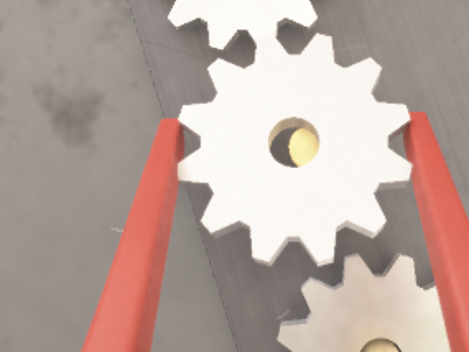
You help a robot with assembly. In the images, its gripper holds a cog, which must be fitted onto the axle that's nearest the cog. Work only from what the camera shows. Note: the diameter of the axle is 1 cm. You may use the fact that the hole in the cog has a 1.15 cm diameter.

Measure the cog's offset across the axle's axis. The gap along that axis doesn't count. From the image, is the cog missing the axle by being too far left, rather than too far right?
Yes

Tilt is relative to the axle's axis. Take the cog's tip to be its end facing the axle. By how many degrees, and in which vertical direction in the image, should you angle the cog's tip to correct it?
12° up

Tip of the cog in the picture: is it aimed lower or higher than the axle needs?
lower

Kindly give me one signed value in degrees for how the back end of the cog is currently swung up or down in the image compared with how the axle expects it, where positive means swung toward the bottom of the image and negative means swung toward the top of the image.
-12°

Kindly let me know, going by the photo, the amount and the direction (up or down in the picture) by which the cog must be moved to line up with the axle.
Up, 1.3 mm

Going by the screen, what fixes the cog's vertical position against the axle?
Bring it higher

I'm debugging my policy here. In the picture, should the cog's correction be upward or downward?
Upward
